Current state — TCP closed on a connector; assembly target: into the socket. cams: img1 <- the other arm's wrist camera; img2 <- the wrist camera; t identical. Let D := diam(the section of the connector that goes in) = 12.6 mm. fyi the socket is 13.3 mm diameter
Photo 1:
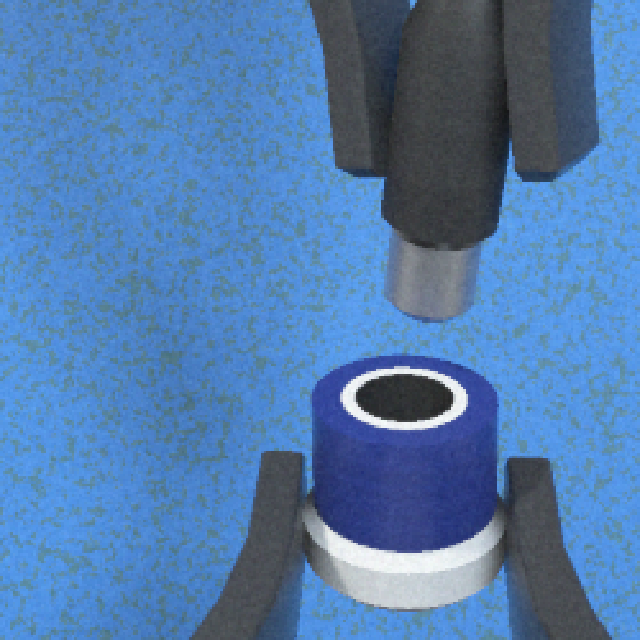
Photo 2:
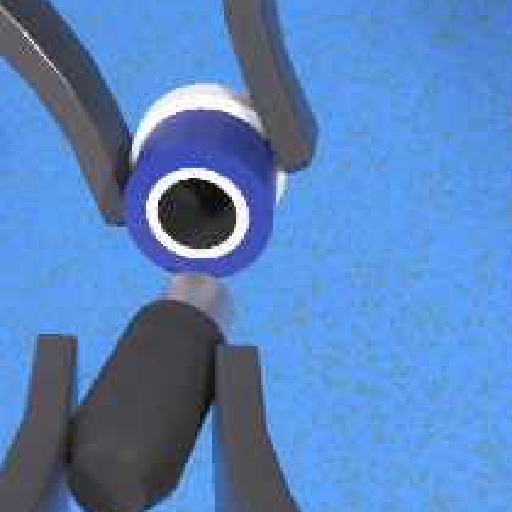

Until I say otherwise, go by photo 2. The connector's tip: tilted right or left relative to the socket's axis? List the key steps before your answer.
Tip at (200, 301)
30 mm back along its center line: (145, 409)
If it were straight, that would be at (177, 425)
The difference has a component of 34.4 px left
At about 7.38 px/mm, that's 34.4 / 7.38 = 4.7 mm
Its tail end leans asin(4.7 / 30) = 9° that way, so its tip points right
=> Right

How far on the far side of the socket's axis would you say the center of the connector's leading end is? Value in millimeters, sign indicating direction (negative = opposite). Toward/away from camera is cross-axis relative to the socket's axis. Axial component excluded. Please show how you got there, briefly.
Photo 2: tip at (200, 301), socket at (197, 214)
Photo 1: tip at (427, 305), socket at (404, 397)
Let g be the gap along the axis, d the offset away from photo 2's camera, and s the offset to the right in photo 2
s ≈ 3.4 mm
In photo 2 it looks 13.3 mm out along the axis: 0.5 g + 0.87 d - 0.01 s = 13.3
In photo 1 it looks 12.4 mm out along the axis: 0.88 g + 0.39 d + 0.26 s = 12.4
Solving: g = 8.4 mm, d = 10.5 mm
=> +10.5

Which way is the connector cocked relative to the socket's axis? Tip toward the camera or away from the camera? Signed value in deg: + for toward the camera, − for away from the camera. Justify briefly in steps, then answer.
Tip at (200, 301)
30 mm back along its center line: (145, 409)
If it were straight, that would be at (177, 425)
The difference has a component of 5.6 px toward the camera
At about 5.96 px/mm, that's 5.6 / 5.96 = 0.9 mm
Its tail end leans asin(0.9 / 30) = 2° that way, so its tip points away from the camera
=> -2

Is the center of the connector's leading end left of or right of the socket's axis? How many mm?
Right, 3.4 mm
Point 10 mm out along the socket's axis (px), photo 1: (404, 328)
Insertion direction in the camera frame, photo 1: [0.02, 0.97, 0.26]
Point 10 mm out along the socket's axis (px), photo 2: (190, 245)
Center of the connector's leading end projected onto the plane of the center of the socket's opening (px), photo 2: (205, 273)
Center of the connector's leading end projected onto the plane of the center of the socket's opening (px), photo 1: (426, 360)
